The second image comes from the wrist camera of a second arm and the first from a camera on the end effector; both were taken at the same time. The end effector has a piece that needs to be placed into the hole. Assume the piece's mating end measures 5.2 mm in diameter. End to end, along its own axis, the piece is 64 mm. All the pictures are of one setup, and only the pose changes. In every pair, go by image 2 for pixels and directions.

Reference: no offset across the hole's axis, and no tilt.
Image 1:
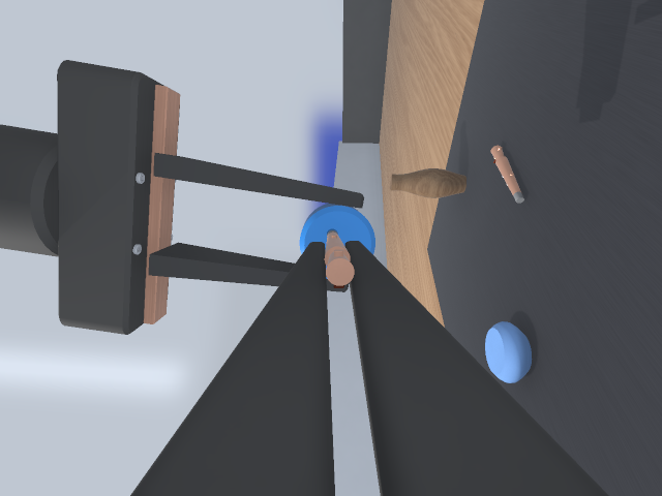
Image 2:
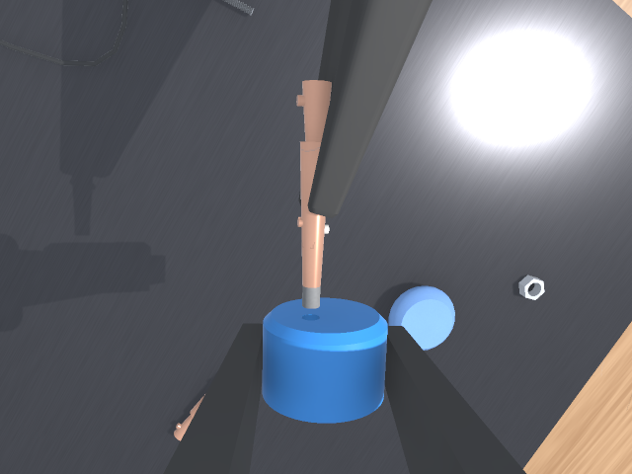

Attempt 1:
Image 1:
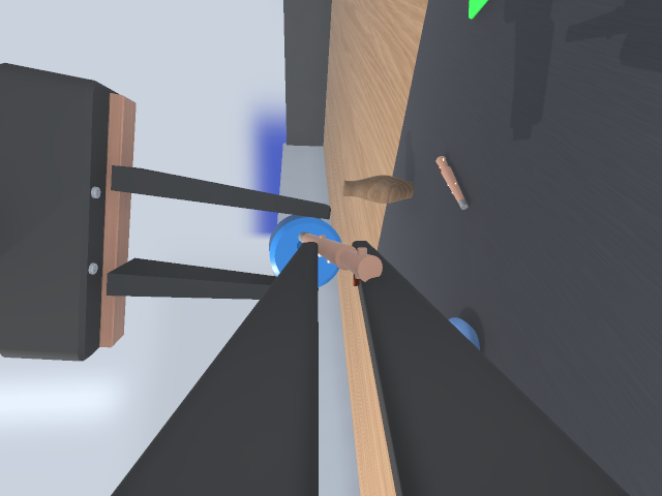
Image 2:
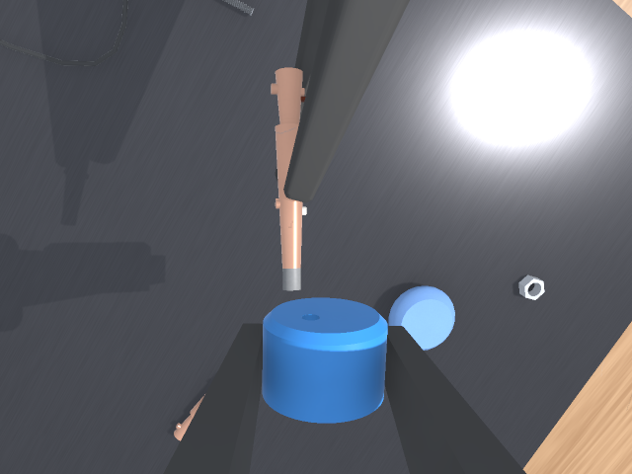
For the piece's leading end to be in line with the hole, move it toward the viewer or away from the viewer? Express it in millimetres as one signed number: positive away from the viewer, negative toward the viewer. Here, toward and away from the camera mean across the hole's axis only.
+1.2

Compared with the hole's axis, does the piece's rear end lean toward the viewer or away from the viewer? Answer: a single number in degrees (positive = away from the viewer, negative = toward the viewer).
+11

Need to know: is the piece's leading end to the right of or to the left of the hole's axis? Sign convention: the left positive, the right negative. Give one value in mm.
+5.7
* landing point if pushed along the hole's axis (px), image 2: [291, 318]
